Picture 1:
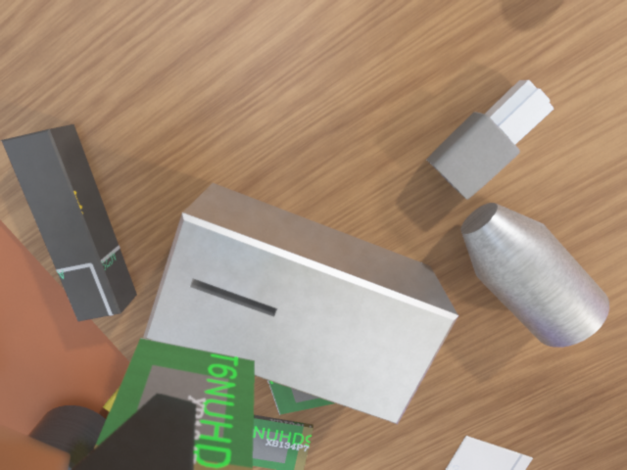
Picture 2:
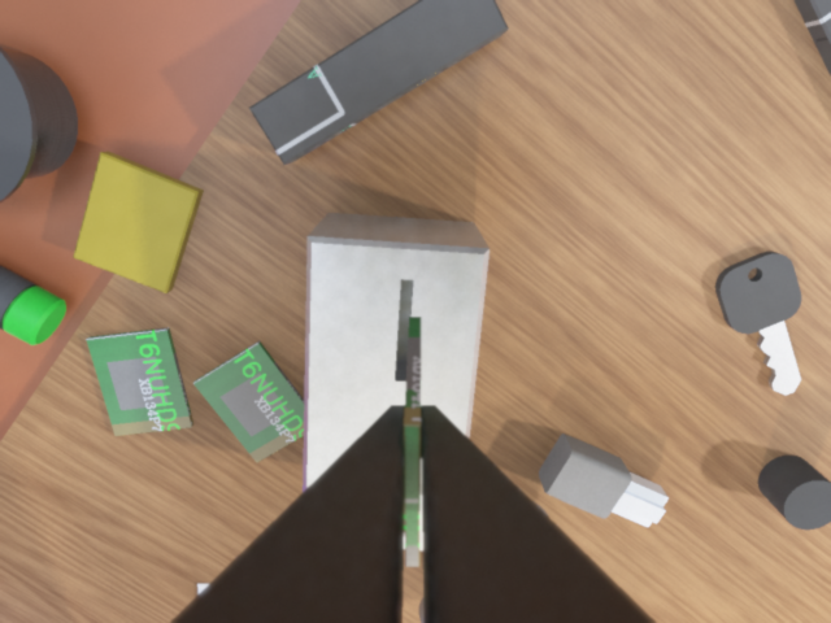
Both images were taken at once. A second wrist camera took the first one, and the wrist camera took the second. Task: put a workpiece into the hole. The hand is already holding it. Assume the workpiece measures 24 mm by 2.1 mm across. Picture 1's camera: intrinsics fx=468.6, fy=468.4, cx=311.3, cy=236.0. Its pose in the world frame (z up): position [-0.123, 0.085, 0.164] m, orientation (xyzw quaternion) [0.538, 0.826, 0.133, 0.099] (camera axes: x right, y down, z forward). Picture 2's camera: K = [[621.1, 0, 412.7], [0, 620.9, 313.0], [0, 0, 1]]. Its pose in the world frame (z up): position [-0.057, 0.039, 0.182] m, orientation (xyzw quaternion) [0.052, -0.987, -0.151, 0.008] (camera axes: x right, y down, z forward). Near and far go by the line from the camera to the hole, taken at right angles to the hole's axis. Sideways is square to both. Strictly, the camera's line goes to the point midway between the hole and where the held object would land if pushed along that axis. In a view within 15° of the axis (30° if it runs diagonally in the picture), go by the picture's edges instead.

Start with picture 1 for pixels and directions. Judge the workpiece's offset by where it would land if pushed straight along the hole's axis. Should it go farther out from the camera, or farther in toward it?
Farther out from the camera, 2.2 mm.
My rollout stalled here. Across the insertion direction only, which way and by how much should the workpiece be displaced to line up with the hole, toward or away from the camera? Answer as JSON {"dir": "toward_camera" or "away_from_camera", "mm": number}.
{"dir": "away_from_camera", "mm": 2.2}
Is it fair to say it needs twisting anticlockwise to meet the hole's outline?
No
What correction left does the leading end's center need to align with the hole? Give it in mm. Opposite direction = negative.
-2.8
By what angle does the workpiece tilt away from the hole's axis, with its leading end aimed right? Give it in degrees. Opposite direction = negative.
-8
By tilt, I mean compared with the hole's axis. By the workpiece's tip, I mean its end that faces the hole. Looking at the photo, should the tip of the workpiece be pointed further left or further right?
It should be pointed further right.
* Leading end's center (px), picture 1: [198, 352]
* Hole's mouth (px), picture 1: [233, 297]
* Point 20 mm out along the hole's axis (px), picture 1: [218, 335]
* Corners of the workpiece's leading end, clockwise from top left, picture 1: [140, 336], [254, 359], [252, 367], [138, 345]
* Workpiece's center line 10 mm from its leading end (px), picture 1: [191, 384]
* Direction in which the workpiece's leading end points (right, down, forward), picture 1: [-0.10, -0.38, 0.92]
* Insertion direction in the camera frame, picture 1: [0.02, -0.33, 0.95]
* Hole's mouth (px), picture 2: [403, 331]
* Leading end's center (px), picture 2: [415, 376]
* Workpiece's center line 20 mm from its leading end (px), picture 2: [413, 445]
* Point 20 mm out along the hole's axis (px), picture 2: [402, 364]
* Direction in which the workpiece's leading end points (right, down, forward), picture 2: [0.02, -0.42, 0.91]
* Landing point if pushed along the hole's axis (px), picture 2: [414, 321]
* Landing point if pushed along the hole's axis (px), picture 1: [227, 287]
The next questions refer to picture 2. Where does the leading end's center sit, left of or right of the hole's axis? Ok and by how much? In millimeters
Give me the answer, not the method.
2.5 mm right
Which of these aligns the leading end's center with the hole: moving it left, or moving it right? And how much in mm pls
2.5 mm left
